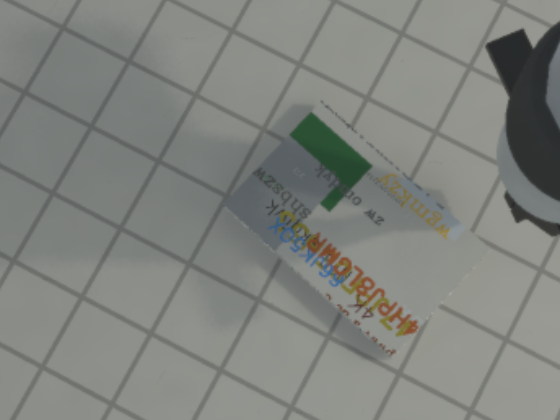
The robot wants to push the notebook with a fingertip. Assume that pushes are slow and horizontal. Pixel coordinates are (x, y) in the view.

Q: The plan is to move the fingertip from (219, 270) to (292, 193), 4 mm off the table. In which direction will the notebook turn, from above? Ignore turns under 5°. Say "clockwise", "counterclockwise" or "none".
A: clockwise
